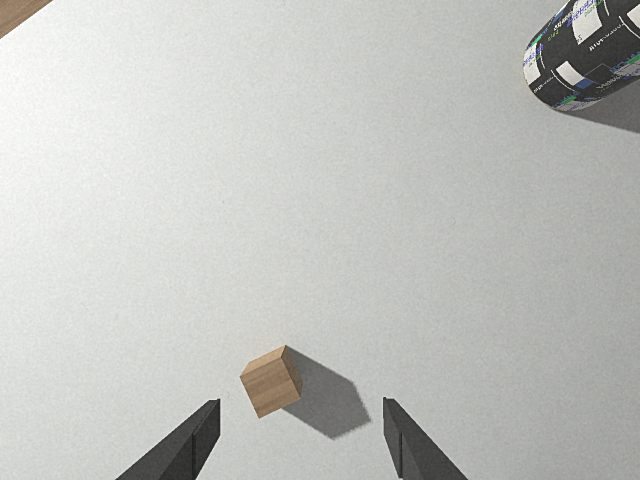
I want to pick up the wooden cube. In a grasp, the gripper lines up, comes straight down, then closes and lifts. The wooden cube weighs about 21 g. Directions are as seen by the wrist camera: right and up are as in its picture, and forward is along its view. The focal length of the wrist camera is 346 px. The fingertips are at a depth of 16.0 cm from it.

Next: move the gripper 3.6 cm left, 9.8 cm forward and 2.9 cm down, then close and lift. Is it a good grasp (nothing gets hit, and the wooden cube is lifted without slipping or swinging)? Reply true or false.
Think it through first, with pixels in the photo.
Open fingertips: (210, 388) and (310, 387)
Their height above the table: 2.2 cm
Way in: clear.
The fingers overlap it by 1.1 cm from their tips.
Width at the pads: 3.8 cm
Once gripped, the pads press on it about 5° from head-on.
Weight: about 21 g
Center of mass: (273, 379), 0.5 cm horizontally from the middle of where it's gripped
The pads can hold that.
Answer: true
